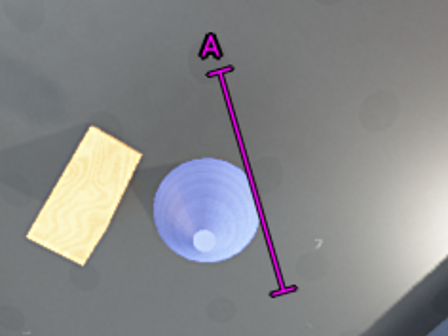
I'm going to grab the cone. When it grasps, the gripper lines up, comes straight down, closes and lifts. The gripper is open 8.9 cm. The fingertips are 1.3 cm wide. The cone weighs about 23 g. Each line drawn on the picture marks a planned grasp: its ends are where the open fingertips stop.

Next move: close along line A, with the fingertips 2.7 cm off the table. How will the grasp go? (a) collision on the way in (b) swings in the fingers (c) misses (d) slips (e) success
c
